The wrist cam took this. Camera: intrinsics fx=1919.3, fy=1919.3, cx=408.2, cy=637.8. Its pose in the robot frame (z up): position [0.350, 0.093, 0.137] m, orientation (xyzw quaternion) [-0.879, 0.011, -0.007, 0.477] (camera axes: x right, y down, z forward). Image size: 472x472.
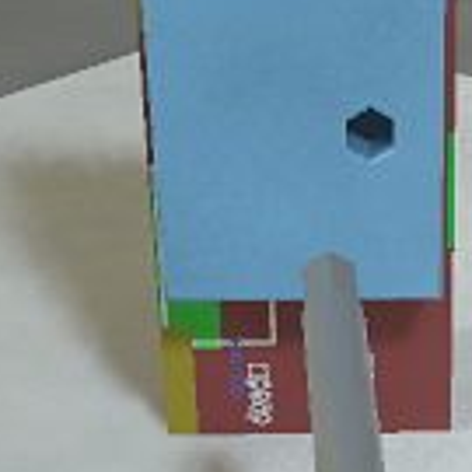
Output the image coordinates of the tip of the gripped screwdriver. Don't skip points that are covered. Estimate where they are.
(328, 275)

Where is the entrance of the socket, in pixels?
(370, 135)

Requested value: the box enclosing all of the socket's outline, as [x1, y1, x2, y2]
[346, 109, 394, 160]

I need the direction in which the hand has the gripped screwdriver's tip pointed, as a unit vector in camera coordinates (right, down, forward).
[-0.08, -0.62, 0.78]

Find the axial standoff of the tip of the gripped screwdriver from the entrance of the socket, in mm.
42.4 mm

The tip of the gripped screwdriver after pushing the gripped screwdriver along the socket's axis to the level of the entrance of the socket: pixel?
(331, 156)

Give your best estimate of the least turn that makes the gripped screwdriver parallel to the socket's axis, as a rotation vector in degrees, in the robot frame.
[-6, 0, -3]

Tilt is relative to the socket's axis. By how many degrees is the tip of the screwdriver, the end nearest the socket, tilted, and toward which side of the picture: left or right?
3° to the left

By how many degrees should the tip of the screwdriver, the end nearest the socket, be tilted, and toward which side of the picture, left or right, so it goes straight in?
3° to the right

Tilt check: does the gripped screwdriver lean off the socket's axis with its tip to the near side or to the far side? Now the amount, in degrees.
near side, 6°

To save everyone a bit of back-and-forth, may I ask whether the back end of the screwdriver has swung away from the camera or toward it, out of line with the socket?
Away

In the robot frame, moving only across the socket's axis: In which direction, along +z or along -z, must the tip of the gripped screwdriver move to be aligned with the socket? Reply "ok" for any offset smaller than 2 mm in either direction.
+z

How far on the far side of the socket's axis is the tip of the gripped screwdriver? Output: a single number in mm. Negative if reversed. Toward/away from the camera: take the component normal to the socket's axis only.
3.0

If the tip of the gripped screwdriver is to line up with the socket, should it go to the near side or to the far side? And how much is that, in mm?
near side, 3.0 mm

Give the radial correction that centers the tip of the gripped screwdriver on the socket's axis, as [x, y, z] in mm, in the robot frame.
[5.4, 0.0, 2.9]

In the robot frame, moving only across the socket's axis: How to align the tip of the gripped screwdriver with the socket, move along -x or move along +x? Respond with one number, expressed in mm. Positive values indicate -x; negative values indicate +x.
-5.4

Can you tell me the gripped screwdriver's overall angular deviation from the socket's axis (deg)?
6°
